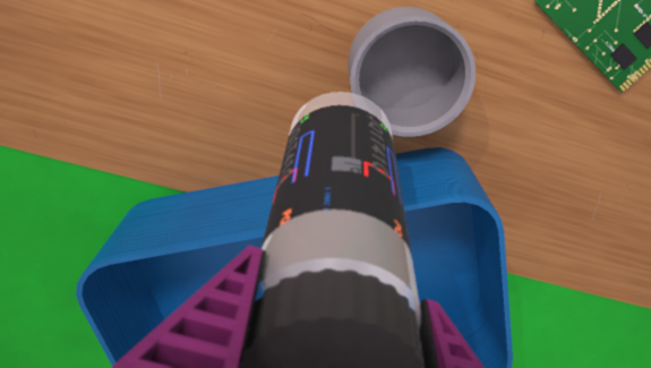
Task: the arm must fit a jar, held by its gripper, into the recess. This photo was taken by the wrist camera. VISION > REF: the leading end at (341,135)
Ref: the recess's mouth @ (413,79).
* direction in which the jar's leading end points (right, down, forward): [0.00, -0.45, 0.89]
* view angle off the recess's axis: 21 degrees
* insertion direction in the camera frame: [-0.04, -0.36, 0.93]
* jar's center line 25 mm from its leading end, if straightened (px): (342,163)
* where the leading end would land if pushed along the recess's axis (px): (340,127)

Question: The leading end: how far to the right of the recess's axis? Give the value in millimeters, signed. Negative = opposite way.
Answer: -36.2

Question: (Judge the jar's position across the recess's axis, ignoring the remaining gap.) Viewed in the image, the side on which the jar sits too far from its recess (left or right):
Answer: Left

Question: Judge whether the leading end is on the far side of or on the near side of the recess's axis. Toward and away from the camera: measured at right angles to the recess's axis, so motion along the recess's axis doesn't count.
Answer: far side

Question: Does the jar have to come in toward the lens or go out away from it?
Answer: in

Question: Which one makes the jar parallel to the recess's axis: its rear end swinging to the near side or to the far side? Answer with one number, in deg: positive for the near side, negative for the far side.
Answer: 5

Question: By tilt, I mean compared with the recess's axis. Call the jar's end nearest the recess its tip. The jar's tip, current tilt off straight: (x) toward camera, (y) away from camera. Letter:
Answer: x

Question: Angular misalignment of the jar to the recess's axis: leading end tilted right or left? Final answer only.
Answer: right
